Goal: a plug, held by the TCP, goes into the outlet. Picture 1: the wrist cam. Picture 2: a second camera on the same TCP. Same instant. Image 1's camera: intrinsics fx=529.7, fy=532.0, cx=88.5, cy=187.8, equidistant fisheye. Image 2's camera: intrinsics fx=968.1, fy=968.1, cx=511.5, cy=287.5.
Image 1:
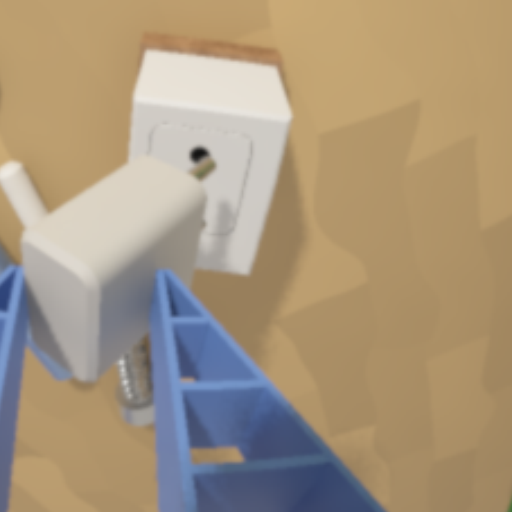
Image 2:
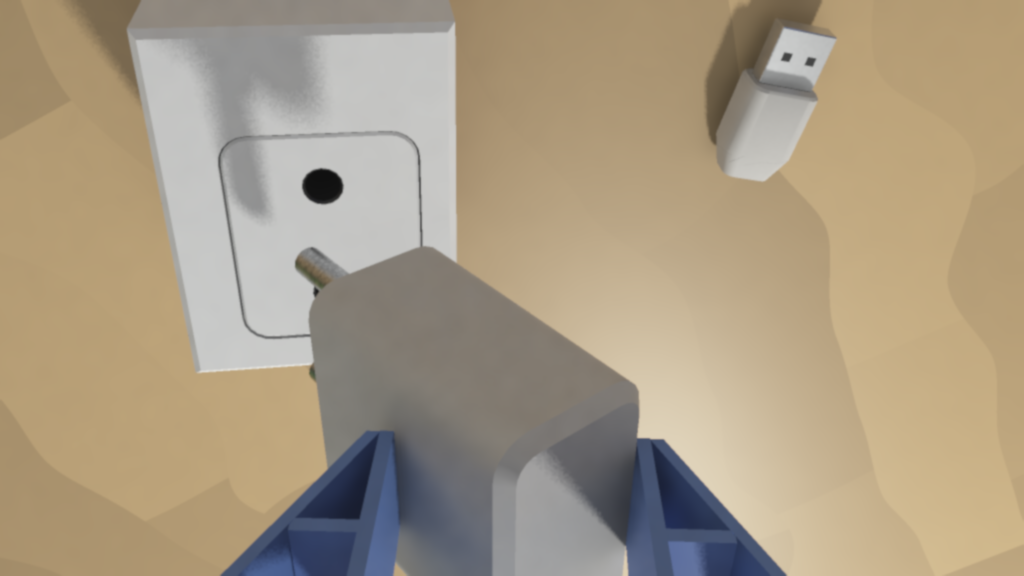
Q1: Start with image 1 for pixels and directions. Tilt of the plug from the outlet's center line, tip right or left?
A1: Right

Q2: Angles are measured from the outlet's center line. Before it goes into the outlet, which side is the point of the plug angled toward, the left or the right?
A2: It's angled toward the right.

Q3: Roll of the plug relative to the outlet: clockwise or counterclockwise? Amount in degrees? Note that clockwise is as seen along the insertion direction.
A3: Counterclockwise, 1 degree

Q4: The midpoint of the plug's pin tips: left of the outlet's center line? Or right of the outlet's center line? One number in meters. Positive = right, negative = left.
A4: 0.0030

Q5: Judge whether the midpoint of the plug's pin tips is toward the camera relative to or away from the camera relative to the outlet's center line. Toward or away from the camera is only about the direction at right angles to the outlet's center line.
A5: Toward
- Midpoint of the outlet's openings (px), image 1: [195, 183]
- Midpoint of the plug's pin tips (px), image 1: [205, 193]
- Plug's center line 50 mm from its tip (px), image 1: [76, 300]
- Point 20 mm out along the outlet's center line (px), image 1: [192, 226]
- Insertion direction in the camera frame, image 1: [0.19, -0.56, 0.81]
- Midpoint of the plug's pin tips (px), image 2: [313, 315]
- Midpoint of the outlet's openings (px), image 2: [327, 241]
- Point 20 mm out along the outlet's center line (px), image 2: [326, 316]
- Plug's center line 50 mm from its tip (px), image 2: [537, 510]
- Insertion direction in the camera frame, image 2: [-0.15, -0.56, 0.82]
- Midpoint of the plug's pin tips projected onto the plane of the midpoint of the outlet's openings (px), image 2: [315, 270]
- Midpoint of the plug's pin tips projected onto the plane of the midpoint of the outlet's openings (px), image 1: [205, 169]

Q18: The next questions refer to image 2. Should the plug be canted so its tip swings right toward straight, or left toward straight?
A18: Right

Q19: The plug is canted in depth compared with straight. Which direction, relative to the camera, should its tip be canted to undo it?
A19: Toward the camera

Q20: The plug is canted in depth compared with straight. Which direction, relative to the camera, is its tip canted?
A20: Away from the camera
